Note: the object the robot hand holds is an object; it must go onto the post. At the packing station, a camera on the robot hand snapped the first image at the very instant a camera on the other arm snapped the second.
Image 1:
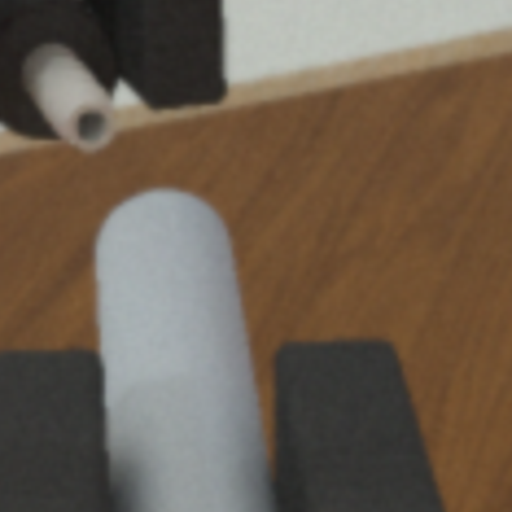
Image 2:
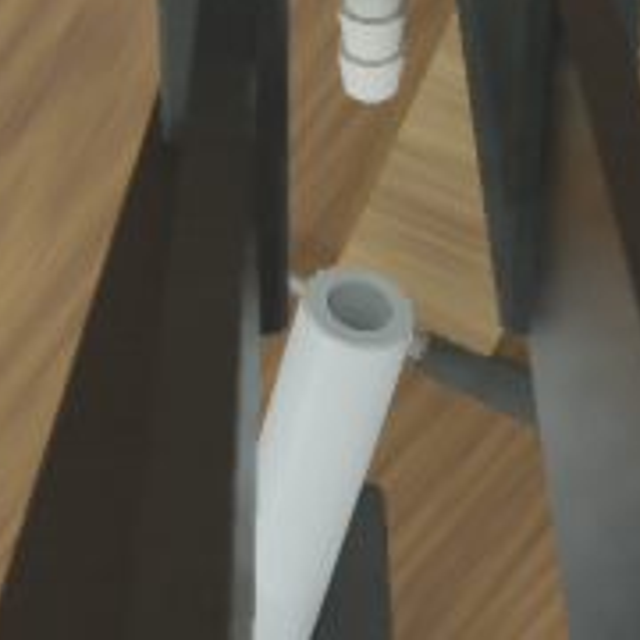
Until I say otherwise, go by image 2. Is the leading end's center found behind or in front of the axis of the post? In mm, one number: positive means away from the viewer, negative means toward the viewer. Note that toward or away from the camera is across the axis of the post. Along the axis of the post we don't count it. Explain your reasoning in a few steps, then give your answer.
Image 2: leading end at (359, 305), post at (370, 84)
Image 1: leading end at (163, 252), post at (91, 126)
Let g be the gap along the axis, d the offset away from image 2's camera, and s the offset to the right in image 2
s ≈ -0.5 mm
In image 2 it looks 17.2 mm out along the axis: 0.79 g - 0.61 d = 17.2
In image 1 it looks 9.7 mm out along the axis: 0.37 g + 0.8 d + 0.47 s = 9.7
Solving: g = 23.1 mm, d = 1.7 mm
Answer: +1.7
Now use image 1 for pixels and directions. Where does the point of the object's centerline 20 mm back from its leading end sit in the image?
(177, 374)
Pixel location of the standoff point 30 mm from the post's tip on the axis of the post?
(195, 261)
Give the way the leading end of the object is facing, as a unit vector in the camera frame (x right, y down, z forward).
[-0.03, -0.46, 0.89]
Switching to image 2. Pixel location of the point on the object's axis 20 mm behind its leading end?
(305, 476)
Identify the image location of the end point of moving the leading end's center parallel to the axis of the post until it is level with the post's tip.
(364, 69)
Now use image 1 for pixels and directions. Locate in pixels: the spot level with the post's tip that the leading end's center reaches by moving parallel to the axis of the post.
(87, 149)
